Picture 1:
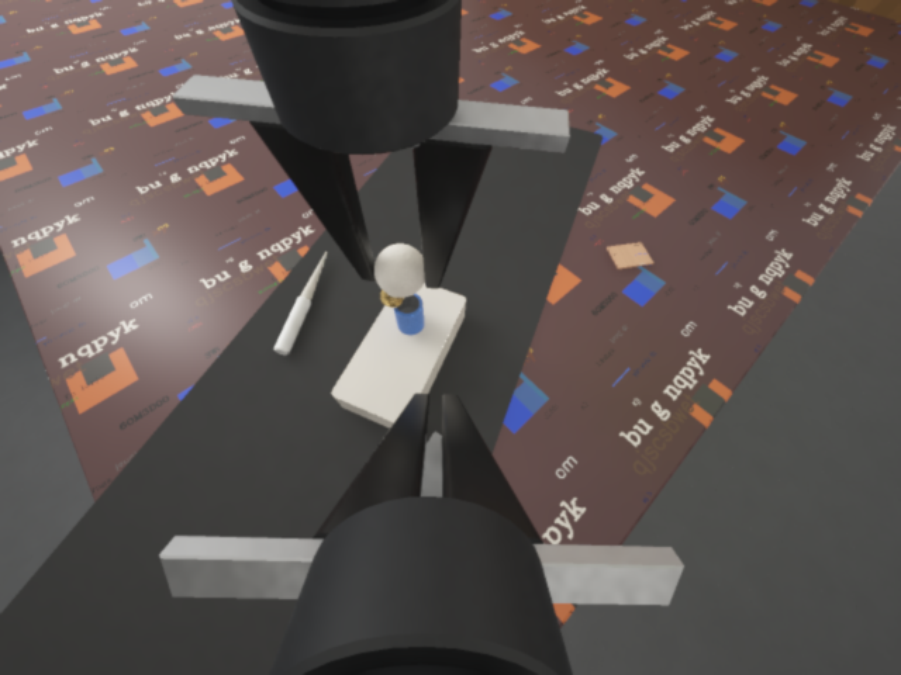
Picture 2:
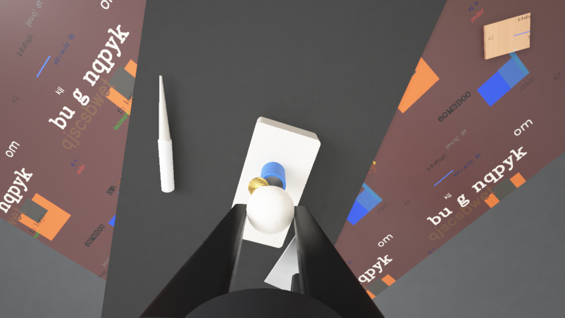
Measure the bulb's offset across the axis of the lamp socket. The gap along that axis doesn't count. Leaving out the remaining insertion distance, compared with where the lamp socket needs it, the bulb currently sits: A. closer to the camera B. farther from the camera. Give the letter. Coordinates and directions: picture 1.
B

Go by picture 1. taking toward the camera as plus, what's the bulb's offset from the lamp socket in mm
-4.6 mm

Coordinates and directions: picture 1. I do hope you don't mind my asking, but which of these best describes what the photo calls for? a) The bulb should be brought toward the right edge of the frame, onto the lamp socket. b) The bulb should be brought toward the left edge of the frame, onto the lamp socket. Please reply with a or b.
a

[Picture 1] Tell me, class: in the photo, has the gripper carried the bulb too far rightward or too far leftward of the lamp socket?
It has carried it too far leftward.

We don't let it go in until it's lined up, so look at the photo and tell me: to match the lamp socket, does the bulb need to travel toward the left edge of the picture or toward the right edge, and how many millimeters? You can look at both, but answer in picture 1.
Toward the right edge, 9.3 mm

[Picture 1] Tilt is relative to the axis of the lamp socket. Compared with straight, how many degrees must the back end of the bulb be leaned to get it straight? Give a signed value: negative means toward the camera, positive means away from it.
+10°

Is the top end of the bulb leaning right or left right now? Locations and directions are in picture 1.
Right

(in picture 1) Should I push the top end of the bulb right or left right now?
Left
